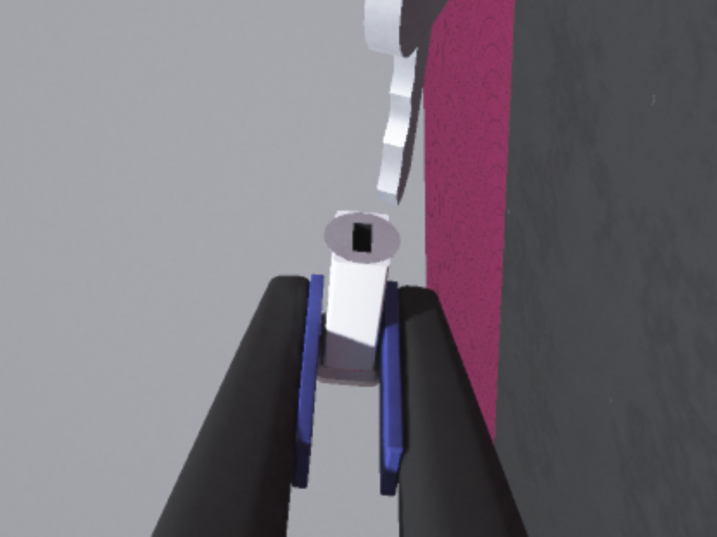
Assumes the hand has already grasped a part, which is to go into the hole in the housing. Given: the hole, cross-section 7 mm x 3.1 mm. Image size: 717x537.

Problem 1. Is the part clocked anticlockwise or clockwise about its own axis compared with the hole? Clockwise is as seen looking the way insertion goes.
clockwise

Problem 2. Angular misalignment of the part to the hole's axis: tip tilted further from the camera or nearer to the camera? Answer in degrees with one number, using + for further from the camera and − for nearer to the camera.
-2.1

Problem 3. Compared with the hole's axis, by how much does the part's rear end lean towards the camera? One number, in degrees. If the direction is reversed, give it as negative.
-2.1

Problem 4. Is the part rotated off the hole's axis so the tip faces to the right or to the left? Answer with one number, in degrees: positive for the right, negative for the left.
0.2

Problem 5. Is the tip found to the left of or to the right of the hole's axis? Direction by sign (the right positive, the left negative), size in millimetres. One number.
3.2

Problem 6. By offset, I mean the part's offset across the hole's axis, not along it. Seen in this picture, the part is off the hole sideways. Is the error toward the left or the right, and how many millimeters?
Toward the right, 3.2 mm

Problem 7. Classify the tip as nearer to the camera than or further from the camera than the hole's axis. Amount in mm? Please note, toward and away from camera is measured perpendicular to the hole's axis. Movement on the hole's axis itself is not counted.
nearer, 21.7 mm
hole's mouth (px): [362, 237]
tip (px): [390, 199]
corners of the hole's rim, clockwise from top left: [353, 222], [372, 224], [371, 253], [351, 251]
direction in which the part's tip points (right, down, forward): [-0.07, 0.82, 0.57]
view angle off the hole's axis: 48.8°
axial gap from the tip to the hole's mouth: 25.8 mm
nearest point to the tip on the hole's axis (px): [379, 101]
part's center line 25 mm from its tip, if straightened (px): [418, 13]
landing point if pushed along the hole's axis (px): [369, 342]
